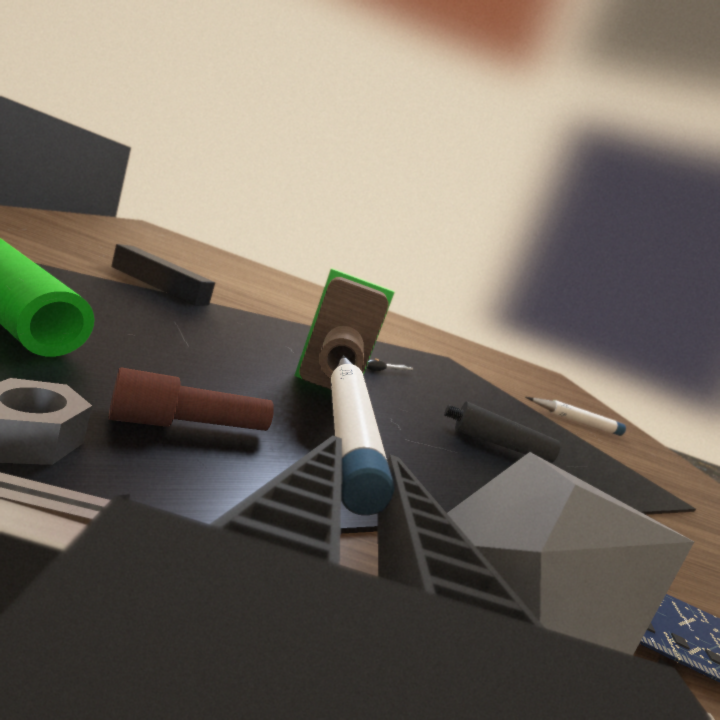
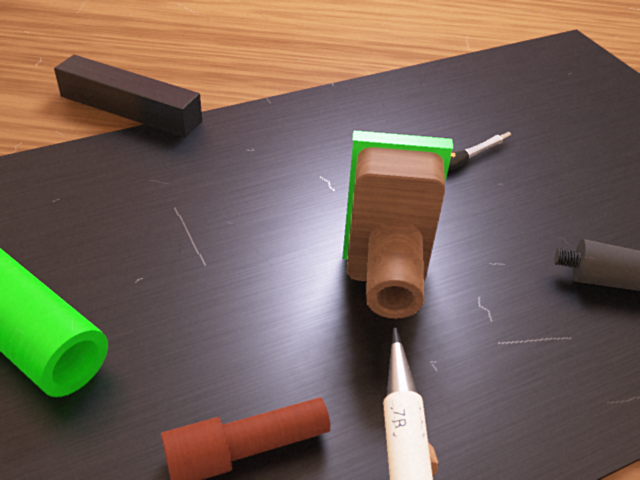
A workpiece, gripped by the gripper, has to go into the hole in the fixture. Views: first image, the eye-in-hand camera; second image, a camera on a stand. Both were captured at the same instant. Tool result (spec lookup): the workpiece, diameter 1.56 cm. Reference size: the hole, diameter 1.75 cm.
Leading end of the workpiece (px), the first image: (343, 357)
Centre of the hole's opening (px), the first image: (341, 360)
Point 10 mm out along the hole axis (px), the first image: (340, 364)
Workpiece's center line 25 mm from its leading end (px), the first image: (345, 371)
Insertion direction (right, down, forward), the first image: [0.00, -0.25, 0.97]
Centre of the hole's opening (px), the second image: (394, 300)
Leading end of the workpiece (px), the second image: (395, 328)
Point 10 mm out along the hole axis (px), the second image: (394, 316)
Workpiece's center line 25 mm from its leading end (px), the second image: (400, 377)
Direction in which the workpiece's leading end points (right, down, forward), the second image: [-0.01, -0.71, 0.70]
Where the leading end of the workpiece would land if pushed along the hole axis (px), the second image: (395, 288)
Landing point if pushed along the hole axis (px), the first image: (344, 347)

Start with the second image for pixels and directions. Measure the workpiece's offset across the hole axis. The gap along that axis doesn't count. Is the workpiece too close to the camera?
Yes.

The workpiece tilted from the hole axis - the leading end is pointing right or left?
Left

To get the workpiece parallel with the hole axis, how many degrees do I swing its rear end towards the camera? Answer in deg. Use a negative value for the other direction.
+1
